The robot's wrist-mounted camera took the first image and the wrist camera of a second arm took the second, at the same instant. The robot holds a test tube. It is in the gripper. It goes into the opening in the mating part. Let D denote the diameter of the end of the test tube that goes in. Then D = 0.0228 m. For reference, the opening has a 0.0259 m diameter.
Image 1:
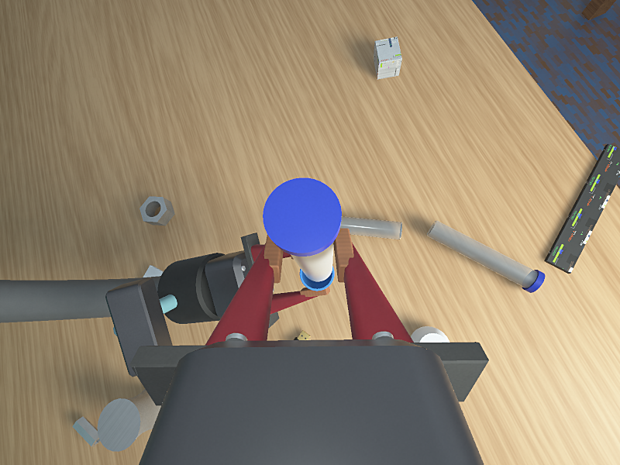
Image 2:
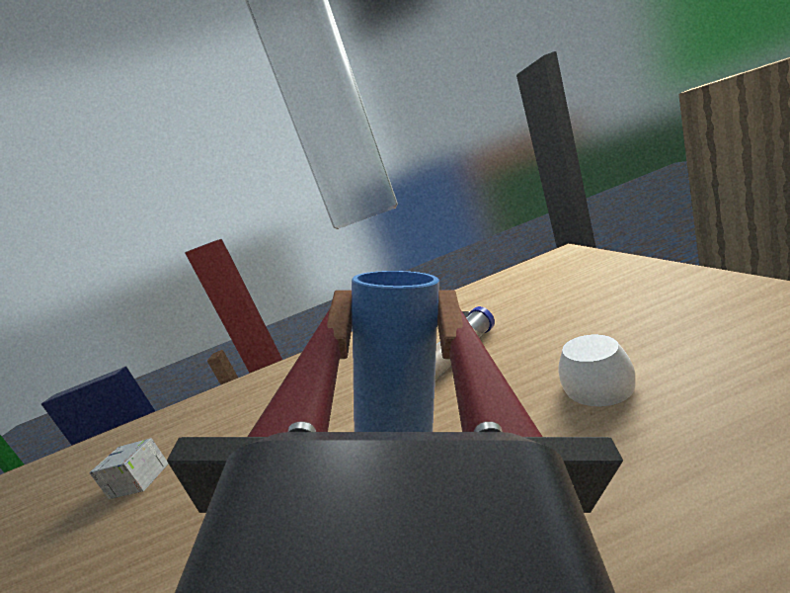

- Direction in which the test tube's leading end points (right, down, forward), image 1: [0.07, 0.25, 0.96]
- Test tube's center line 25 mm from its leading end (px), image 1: (316, 261)
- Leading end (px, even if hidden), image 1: (317, 266)
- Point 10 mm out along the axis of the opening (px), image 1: (317, 276)
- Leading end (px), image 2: (366, 218)
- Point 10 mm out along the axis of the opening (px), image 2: (395, 248)
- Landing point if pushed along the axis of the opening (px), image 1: (317, 262)
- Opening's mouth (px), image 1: (317, 273)
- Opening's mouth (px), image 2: (395, 277)
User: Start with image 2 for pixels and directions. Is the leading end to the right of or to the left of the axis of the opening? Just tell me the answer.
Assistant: Left
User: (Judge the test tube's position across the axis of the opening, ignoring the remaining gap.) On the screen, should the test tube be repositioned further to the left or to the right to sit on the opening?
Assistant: It should be repositioned further to the right.
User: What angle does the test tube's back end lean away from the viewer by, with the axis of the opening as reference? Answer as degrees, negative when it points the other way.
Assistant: 1
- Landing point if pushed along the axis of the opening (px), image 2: (366, 276)
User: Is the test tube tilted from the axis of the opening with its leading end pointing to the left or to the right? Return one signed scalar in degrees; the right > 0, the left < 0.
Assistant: 20
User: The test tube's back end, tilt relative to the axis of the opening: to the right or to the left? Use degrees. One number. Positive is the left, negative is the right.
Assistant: 20
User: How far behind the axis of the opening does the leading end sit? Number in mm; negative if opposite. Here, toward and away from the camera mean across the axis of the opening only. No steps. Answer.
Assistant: 3
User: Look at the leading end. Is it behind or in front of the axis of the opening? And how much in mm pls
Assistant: Behind, 3 mm
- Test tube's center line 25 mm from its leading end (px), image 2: (338, 143)
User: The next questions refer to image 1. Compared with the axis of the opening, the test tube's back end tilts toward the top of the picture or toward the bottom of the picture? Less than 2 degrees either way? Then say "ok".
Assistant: Up
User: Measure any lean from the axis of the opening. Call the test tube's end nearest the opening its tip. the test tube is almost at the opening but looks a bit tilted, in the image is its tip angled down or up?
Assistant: its tip is angled down.
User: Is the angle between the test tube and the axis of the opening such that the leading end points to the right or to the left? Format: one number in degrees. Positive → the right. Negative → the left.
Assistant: 4
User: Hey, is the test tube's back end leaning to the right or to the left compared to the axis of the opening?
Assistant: Left
